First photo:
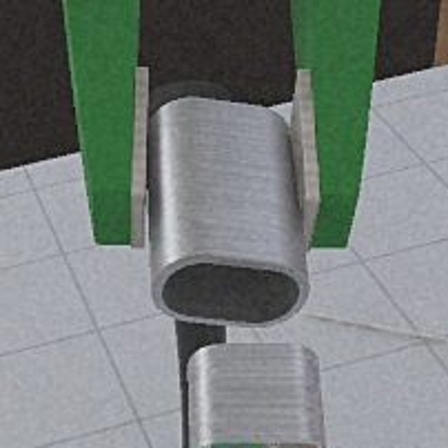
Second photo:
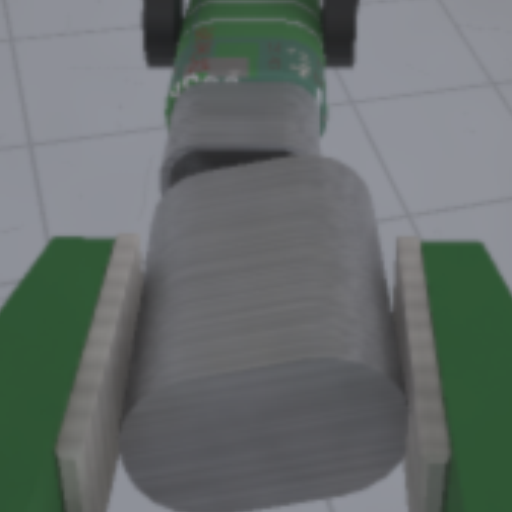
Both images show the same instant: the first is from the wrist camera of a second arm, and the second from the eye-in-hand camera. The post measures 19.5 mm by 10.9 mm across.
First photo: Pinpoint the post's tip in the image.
[252, 366]
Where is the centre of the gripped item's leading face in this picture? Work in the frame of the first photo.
[230, 294]
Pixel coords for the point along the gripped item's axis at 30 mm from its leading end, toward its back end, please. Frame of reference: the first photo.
[218, 151]
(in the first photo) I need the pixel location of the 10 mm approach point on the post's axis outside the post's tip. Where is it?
[249, 312]
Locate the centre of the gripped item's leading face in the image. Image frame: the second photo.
[263, 222]
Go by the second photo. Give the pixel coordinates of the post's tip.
[241, 183]
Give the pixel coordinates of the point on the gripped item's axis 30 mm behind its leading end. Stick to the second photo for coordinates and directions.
[265, 417]
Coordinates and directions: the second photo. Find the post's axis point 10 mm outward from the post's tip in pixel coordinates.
[237, 230]
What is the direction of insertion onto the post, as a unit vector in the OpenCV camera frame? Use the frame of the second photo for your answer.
[-0.02, -0.47, 0.88]
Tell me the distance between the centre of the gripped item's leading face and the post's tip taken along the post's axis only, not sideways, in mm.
11.8 mm
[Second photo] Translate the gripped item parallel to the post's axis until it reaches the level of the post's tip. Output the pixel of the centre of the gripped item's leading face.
[265, 168]
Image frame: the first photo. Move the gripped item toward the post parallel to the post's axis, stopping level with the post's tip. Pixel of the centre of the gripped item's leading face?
[233, 357]
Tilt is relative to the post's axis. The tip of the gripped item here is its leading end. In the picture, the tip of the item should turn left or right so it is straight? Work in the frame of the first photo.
left
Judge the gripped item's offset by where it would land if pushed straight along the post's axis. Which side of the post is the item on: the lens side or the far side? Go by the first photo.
the lens side
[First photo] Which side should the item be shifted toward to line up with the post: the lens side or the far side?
the far side
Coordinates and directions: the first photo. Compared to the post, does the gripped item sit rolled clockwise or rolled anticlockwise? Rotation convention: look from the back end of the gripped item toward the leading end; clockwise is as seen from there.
anticlockwise
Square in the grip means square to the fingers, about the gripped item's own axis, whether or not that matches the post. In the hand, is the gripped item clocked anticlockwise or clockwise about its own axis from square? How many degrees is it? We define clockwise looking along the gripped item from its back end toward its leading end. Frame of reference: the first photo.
anticlockwise, 11 degrees
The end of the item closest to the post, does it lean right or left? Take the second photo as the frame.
It leans left.
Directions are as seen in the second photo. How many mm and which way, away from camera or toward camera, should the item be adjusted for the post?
2.4 mm away from the camera.
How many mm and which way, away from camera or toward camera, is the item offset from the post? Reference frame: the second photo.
2.4 mm toward the camera.
